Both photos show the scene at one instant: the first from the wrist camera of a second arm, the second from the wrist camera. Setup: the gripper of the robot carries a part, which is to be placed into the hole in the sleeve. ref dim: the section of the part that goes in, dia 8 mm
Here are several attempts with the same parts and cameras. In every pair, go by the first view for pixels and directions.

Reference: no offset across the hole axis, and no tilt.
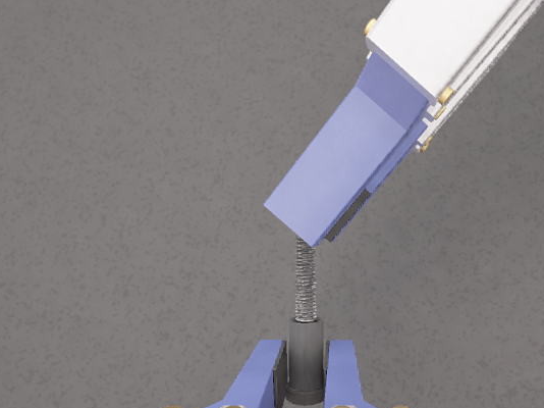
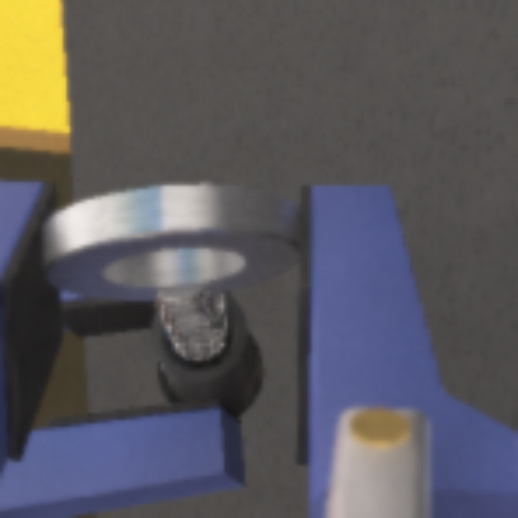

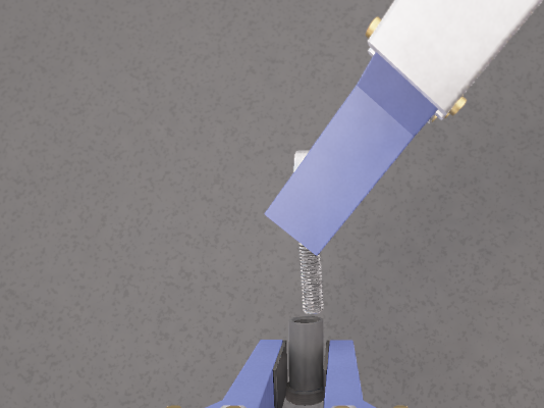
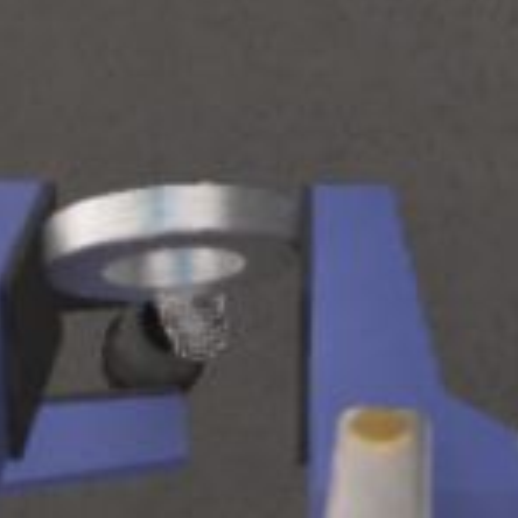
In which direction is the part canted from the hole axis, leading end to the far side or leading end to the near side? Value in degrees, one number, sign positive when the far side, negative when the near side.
12

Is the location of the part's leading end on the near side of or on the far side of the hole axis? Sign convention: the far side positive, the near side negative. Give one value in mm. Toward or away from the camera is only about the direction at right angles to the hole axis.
2
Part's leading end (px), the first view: [313, 310]
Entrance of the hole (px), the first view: [306, 319]

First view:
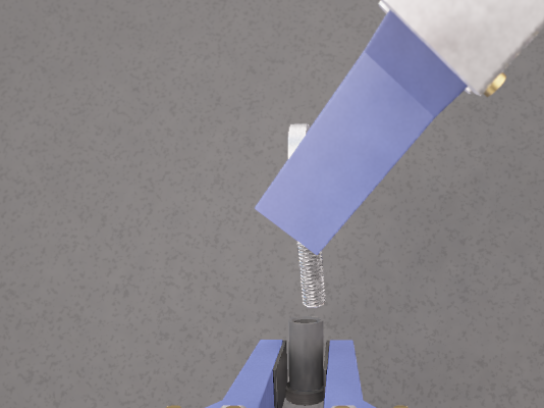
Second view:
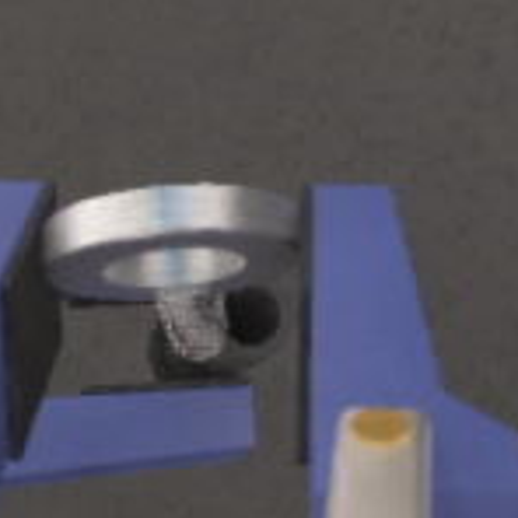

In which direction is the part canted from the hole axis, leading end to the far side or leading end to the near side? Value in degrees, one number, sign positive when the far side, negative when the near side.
19

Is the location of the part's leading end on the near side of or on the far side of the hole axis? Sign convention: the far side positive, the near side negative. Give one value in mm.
-11
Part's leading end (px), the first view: [314, 302]
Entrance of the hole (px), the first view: [306, 319]

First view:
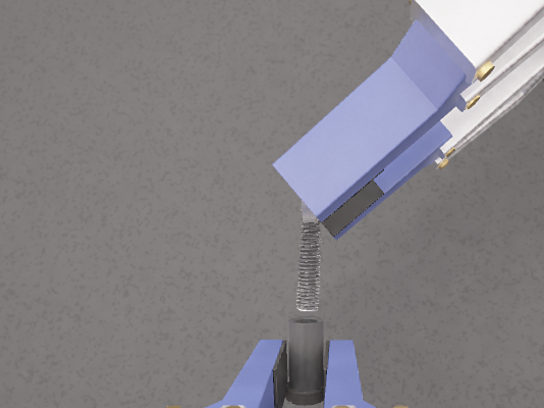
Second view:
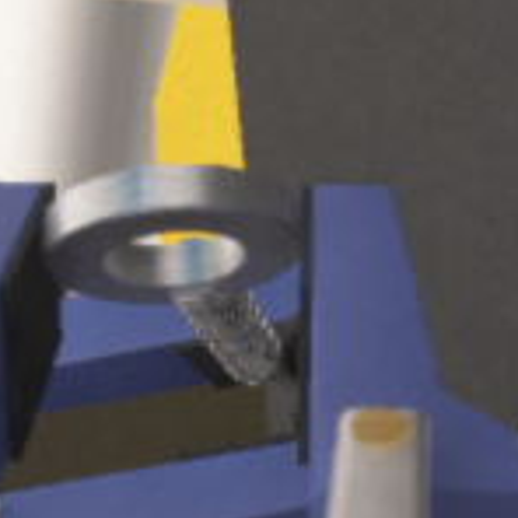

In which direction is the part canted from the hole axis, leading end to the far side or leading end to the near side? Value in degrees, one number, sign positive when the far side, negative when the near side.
0

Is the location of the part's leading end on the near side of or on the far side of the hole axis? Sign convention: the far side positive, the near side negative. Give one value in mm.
-8
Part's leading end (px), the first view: [307, 309]
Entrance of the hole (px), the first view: [306, 319]
